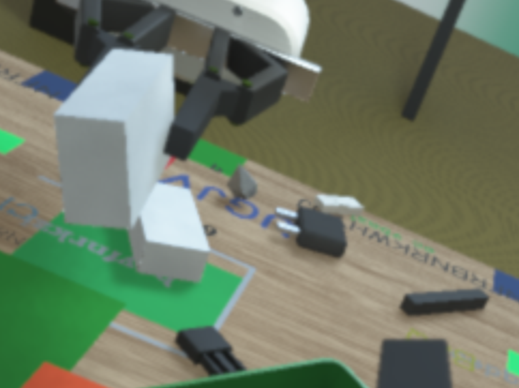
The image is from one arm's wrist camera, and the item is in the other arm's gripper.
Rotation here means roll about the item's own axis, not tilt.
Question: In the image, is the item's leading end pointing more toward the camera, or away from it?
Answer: toward
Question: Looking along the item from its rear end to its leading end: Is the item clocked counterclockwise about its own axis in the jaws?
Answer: no
